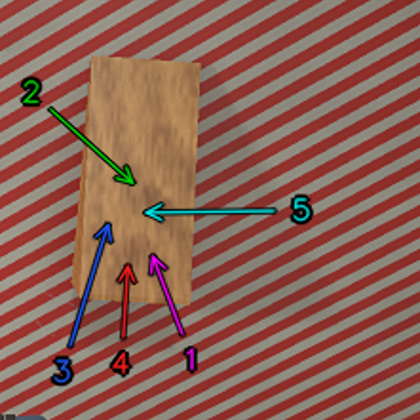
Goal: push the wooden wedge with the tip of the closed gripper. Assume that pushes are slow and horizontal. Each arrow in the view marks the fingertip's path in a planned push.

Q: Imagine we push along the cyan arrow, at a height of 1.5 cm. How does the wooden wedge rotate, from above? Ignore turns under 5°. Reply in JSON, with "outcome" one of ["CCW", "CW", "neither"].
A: {"outcome": "neither"}

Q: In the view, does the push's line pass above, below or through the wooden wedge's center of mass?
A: Through it

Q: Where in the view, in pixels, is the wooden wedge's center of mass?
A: (134, 210)

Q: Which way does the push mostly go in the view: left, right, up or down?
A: left

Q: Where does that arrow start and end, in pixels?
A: From (274, 210) to (146, 212)
